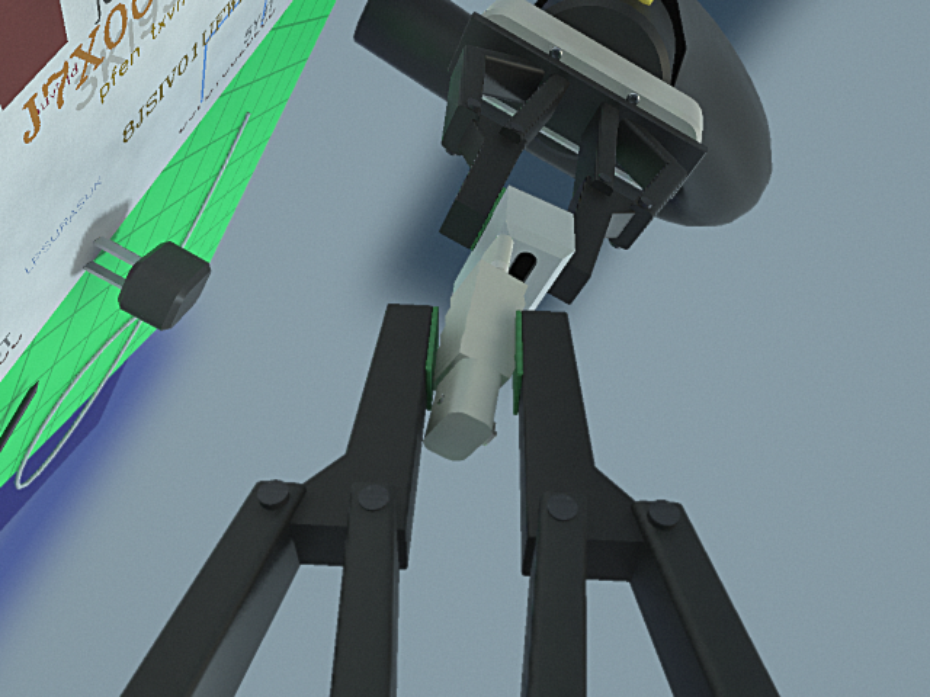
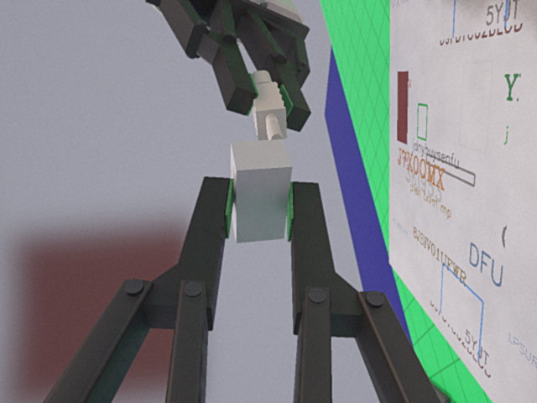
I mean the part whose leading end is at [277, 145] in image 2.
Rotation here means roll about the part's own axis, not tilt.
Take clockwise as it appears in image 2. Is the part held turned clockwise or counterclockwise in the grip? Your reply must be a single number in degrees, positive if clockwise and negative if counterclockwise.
-28.3
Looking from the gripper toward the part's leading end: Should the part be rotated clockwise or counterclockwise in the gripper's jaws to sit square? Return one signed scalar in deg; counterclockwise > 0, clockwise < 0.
28.3
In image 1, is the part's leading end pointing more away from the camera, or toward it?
away
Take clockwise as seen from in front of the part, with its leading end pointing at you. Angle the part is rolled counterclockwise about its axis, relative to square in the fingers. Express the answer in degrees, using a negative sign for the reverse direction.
28.3
